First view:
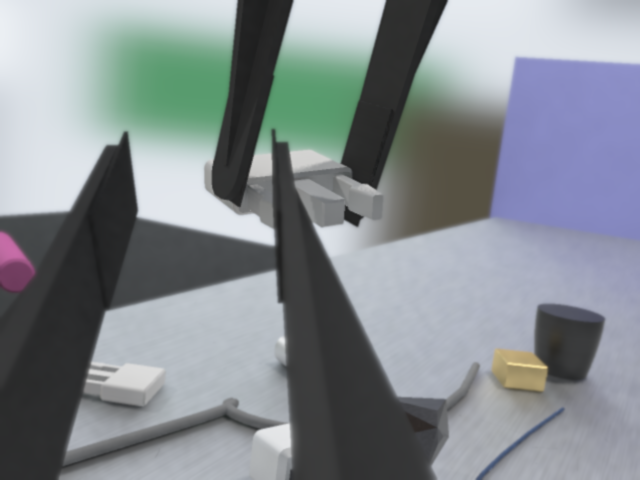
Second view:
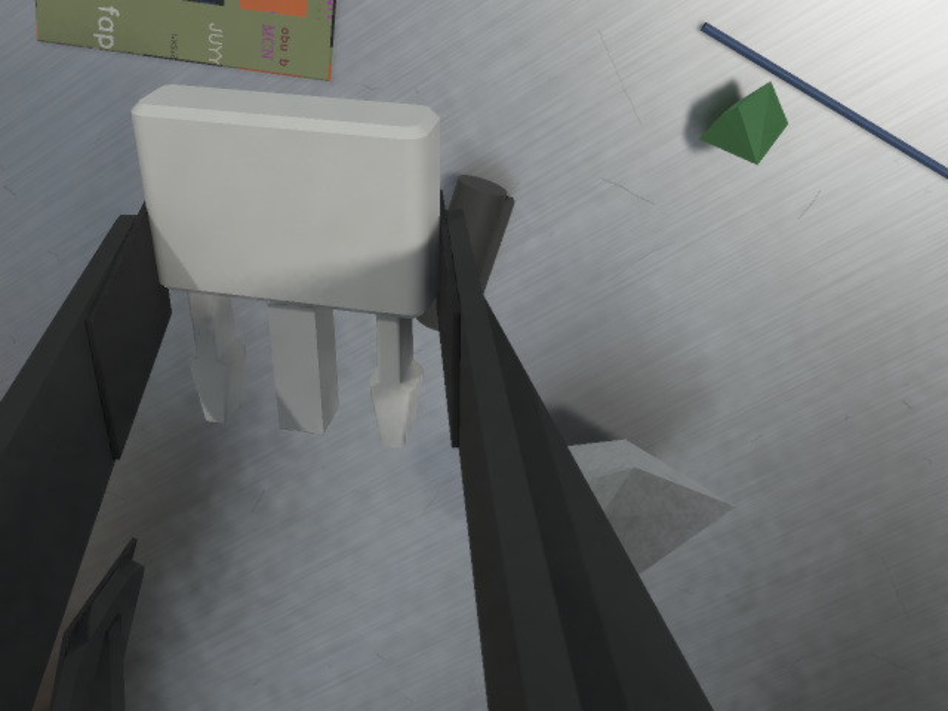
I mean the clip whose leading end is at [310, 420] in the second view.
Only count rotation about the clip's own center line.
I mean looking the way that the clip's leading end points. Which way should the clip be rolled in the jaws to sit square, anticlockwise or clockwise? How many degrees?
16.7° anticlockwise
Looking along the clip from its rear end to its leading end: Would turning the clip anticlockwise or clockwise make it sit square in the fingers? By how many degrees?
16.7° anticlockwise
